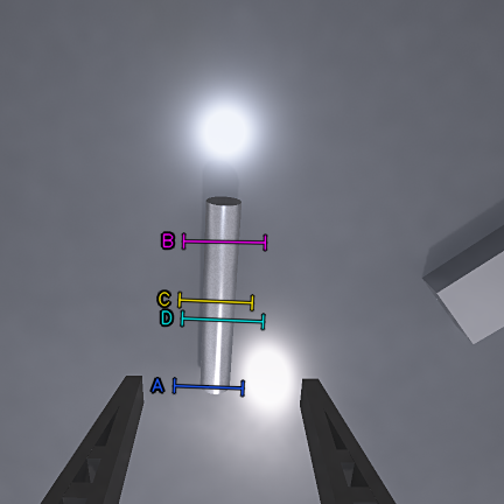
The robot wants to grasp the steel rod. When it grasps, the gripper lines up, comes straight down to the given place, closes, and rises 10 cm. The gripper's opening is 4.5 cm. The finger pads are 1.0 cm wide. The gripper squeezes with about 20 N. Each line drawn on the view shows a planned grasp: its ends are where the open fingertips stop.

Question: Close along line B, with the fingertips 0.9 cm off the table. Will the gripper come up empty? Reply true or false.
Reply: false
